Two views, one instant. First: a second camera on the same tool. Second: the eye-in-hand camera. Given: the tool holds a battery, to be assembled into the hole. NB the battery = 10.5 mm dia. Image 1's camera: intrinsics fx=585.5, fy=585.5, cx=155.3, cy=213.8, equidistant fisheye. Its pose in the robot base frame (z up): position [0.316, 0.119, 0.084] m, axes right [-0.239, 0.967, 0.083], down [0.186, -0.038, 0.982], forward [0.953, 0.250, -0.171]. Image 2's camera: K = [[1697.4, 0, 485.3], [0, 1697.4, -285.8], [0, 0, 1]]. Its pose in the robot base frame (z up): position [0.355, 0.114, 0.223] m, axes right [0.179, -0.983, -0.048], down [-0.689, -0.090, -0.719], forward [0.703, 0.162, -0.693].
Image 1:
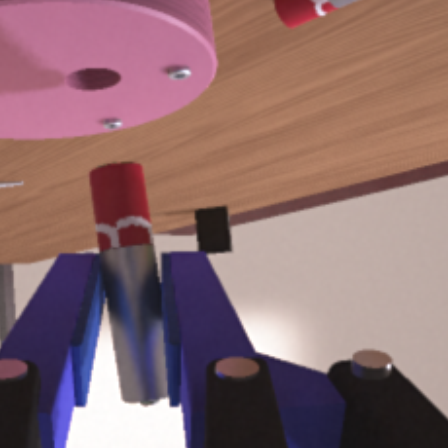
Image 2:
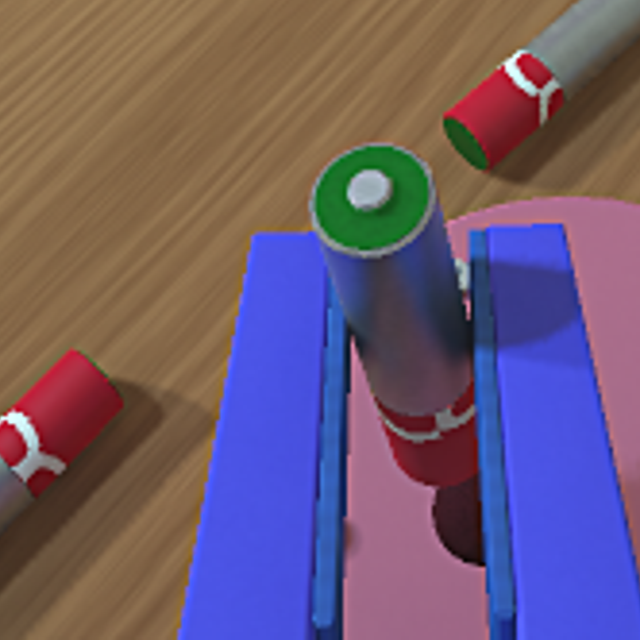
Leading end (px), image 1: (115, 168)
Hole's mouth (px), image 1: (93, 79)
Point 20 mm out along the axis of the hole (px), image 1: (98, 175)
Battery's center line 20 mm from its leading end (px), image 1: (130, 272)
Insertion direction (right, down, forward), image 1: [-0.08, -0.98, 0.17]
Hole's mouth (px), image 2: (485, 510)
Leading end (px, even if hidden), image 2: (443, 435)
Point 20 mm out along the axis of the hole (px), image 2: (475, 429)
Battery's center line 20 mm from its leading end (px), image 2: (414, 338)
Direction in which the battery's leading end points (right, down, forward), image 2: [0.12, 0.73, 0.67]
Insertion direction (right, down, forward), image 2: [0.05, 0.72, 0.69]
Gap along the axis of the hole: 18.8 mm
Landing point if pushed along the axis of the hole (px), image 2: (454, 510)
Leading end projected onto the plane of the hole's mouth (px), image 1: (109, 78)
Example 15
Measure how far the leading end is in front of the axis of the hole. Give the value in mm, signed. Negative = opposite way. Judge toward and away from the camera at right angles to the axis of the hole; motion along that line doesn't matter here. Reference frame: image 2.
-0.5
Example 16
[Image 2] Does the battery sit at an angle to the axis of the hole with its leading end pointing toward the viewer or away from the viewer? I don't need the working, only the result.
Toward
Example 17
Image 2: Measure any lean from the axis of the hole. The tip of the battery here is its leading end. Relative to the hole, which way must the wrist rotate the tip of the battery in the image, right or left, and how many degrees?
Left, 4 degrees
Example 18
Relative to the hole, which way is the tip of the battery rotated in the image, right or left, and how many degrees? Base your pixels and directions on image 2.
Right, 4 degrees
